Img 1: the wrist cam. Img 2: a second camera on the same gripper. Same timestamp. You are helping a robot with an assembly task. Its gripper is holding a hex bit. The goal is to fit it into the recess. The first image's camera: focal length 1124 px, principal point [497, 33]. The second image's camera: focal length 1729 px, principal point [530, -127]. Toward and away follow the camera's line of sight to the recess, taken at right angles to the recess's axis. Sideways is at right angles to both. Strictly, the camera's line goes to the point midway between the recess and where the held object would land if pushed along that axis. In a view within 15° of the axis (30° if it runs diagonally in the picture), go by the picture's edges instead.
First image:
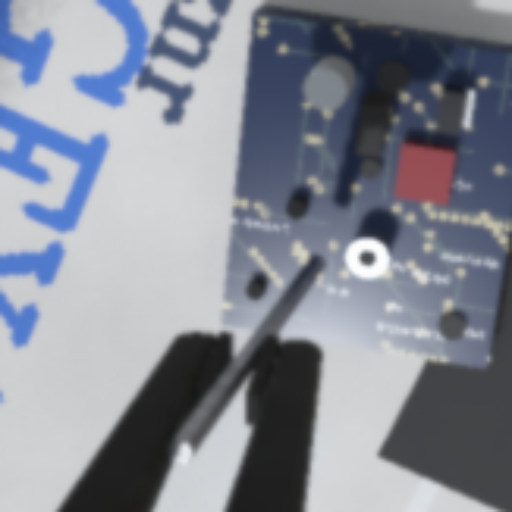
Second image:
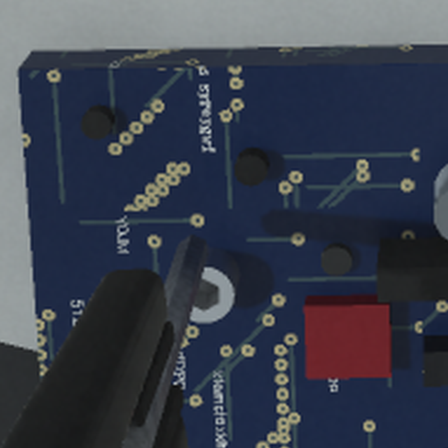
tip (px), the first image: [316, 262]
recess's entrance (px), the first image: [367, 258]
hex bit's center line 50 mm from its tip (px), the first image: [213, 406]
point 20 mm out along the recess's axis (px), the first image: [346, 311]
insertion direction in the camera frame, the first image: [0.06, -0.24, 0.97]
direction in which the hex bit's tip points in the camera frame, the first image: [0.12, -0.19, 0.97]
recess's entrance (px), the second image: [203, 294]
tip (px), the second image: [193, 248]
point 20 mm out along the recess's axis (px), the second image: [175, 379]
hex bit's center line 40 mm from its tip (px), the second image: [143, 405]
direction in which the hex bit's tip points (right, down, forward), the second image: [-0.08, -0.15, 0.99]
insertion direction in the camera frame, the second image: [-0.04, -0.22, 0.97]
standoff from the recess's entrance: 4.9 mm
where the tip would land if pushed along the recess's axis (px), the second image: [200, 230]
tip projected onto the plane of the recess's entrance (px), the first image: [322, 251]
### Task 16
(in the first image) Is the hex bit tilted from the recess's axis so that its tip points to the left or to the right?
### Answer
right
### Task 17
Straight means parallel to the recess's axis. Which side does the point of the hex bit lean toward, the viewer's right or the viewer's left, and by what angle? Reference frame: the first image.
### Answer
The viewer's right, 4.5°
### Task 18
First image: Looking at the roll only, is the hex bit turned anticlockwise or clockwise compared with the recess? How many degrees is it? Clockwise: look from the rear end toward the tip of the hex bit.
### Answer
anticlockwise, 4.0 deg
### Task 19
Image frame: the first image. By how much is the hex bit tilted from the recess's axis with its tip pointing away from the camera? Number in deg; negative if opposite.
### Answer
1.2
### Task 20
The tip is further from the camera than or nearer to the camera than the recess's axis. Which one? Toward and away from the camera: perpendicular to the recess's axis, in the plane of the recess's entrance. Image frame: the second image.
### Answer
nearer
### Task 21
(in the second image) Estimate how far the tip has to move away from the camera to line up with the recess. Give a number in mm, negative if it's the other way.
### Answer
7.8
